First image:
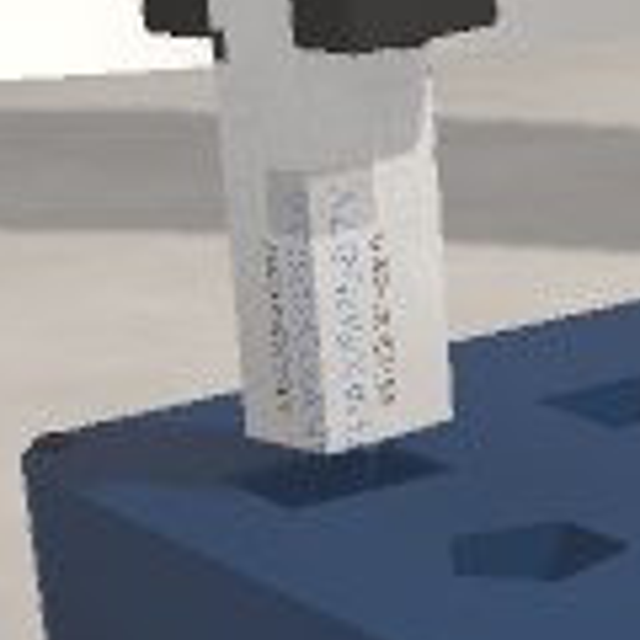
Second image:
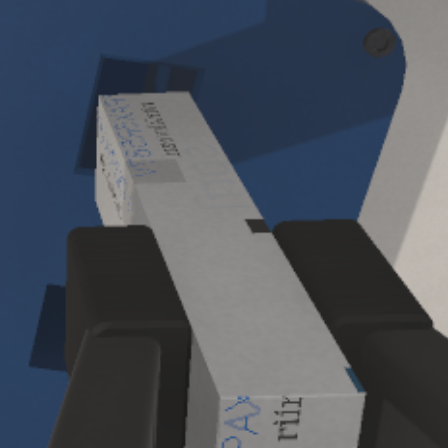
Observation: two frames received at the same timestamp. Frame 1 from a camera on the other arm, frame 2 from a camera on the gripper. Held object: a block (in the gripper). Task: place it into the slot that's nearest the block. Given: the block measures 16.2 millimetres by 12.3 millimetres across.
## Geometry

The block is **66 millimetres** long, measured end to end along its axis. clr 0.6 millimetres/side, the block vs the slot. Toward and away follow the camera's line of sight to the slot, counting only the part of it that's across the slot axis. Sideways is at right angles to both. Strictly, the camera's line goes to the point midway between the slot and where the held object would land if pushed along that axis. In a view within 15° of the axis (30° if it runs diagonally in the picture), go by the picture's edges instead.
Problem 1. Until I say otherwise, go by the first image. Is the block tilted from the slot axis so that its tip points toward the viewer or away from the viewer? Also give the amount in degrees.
1° toward

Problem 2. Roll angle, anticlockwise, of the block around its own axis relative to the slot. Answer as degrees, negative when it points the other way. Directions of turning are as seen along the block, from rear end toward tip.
+11

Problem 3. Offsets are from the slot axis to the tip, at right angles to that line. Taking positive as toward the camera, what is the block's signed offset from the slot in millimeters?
-1 mm

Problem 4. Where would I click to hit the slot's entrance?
(336, 473)

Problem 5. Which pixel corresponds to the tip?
(350, 428)

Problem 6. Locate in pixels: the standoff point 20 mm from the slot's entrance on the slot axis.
(318, 271)

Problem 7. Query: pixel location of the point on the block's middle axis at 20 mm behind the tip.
(334, 223)

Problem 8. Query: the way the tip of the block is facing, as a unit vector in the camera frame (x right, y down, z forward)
[0.06, 0.91, 0.41]

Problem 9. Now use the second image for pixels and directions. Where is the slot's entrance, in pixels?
(138, 122)

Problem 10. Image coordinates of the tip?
(140, 145)

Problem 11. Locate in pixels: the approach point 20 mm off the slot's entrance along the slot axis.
(166, 183)

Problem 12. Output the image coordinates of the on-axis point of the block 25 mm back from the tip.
(179, 235)

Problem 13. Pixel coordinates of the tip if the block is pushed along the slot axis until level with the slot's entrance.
(135, 134)

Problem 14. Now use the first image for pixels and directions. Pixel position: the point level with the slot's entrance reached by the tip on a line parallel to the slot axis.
(353, 469)
